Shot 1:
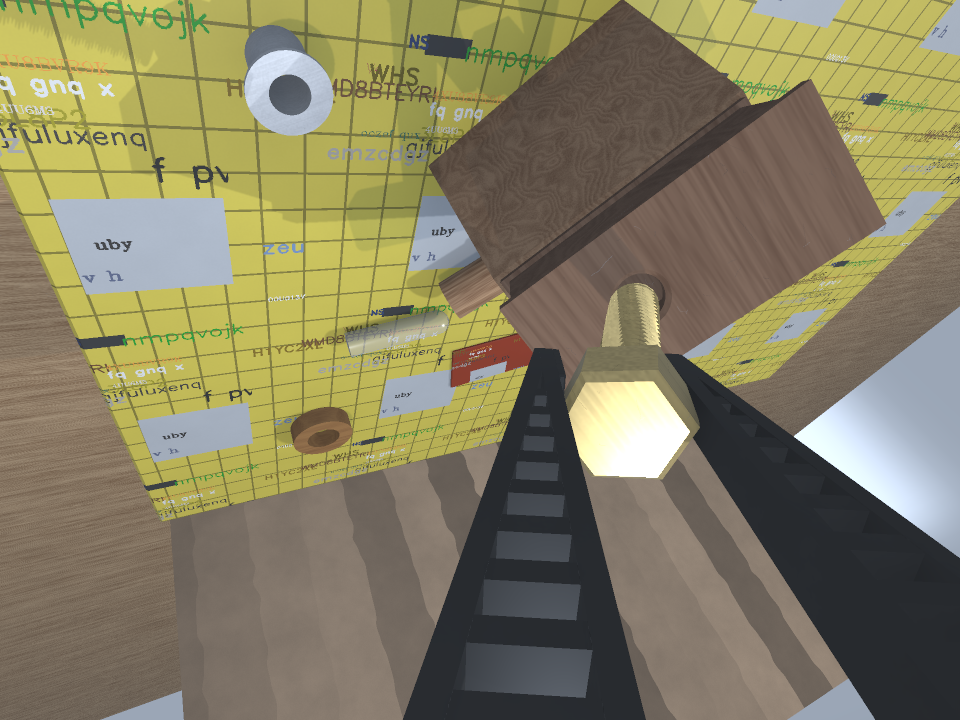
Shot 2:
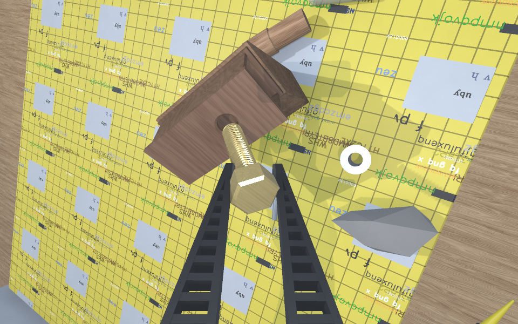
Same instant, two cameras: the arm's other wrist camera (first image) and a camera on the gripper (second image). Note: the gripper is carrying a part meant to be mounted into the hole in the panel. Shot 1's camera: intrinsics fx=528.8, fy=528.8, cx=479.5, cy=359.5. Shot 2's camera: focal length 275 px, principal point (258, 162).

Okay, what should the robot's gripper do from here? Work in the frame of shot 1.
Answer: Swing the part's rear end 14.0° right and 4.7° toward the top of the picture, pivoting on its tip. Move the part 4.5 mm right. Then guide it straight in.
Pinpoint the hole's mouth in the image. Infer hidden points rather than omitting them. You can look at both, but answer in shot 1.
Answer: (640, 299)
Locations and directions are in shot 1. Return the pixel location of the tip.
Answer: (634, 305)
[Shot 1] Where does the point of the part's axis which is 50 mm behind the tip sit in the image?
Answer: (627, 371)
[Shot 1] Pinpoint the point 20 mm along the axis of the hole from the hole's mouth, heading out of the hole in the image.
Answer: (656, 315)
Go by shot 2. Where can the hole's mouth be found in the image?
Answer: (227, 125)
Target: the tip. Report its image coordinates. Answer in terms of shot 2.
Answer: (232, 131)
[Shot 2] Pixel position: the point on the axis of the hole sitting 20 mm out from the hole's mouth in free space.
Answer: (225, 139)
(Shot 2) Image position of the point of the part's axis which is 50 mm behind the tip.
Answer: (245, 169)
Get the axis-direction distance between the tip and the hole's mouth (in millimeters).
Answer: 9.4 mm
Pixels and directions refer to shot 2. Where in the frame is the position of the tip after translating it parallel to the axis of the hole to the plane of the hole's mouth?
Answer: (233, 125)
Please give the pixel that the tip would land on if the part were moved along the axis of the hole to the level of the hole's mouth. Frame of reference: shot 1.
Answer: (627, 298)
